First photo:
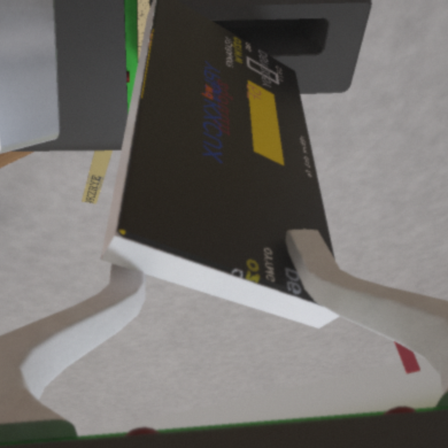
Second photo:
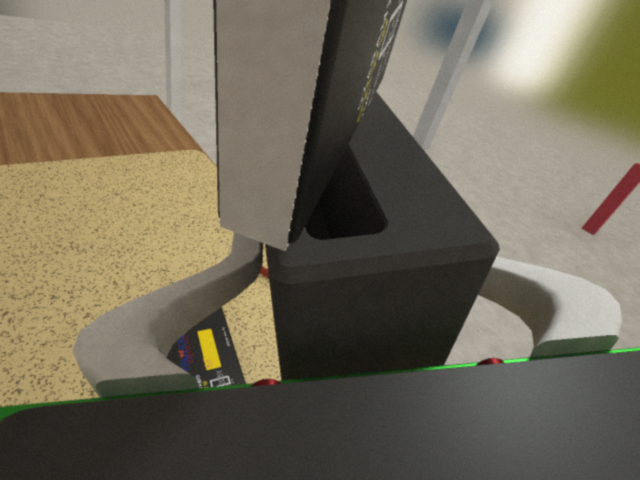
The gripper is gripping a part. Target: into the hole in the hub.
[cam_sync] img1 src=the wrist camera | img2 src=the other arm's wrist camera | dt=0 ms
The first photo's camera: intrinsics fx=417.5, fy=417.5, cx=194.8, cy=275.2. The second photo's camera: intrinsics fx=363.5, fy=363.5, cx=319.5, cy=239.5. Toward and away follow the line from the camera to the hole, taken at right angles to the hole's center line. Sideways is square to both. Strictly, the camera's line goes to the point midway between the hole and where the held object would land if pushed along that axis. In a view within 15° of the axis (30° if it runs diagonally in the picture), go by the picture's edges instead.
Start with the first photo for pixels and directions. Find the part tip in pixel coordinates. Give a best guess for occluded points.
[225, 45]

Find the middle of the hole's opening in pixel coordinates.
[248, 38]

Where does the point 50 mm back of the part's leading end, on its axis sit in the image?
[228, 123]

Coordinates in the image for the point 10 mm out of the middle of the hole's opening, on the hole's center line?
[253, 47]

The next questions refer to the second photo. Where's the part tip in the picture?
[323, 131]

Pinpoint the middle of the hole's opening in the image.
[314, 140]

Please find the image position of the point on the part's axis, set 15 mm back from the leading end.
[342, 47]

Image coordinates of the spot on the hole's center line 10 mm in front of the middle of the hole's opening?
[315, 95]

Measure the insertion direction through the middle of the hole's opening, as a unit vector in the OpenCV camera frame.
[-0.01, 0.74, 0.67]

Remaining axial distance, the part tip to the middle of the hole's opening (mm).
7.3 mm

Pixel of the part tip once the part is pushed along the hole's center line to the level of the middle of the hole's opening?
[323, 165]

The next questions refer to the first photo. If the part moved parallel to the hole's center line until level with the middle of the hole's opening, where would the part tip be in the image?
[223, 39]

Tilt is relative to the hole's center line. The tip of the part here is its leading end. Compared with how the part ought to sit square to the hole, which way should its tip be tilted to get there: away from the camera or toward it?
Away from the camera

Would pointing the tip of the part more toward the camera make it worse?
Yes

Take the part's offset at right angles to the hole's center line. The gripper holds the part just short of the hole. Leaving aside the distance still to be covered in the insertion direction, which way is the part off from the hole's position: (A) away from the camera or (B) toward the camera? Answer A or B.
B

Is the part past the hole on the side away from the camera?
No

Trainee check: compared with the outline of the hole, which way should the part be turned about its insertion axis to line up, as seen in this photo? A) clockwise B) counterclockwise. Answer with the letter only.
B

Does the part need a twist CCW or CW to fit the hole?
It needs a 28.1° twist CCW.

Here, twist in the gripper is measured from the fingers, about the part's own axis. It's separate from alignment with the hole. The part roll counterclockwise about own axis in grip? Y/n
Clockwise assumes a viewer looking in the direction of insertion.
no

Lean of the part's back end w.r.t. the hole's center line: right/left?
left
